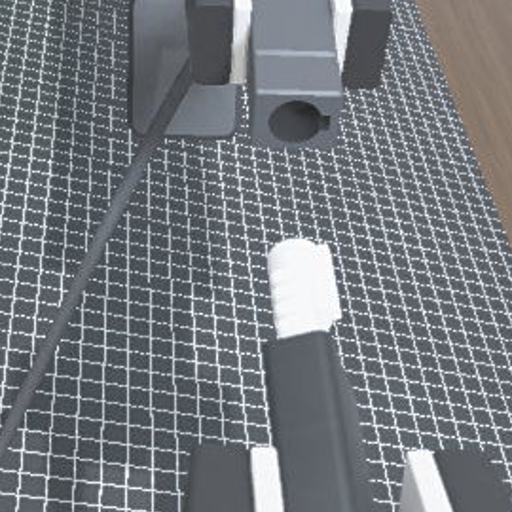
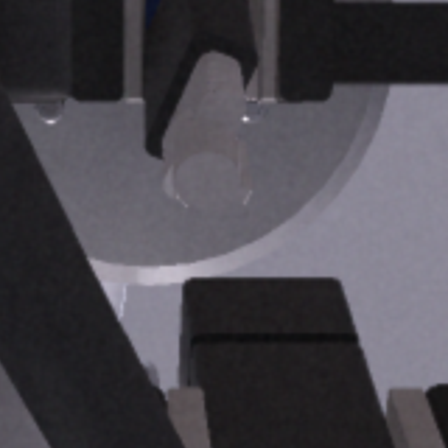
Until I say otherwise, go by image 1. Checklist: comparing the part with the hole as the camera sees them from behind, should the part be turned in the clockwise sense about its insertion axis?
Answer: Yes
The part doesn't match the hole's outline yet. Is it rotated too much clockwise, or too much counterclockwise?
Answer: It's rotated too much counterclockwise.
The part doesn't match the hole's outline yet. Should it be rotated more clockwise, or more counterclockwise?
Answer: It should be rotated more clockwise.
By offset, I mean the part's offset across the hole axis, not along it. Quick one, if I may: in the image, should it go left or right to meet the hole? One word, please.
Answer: right
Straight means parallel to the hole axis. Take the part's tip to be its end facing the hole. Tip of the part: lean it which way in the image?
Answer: Right
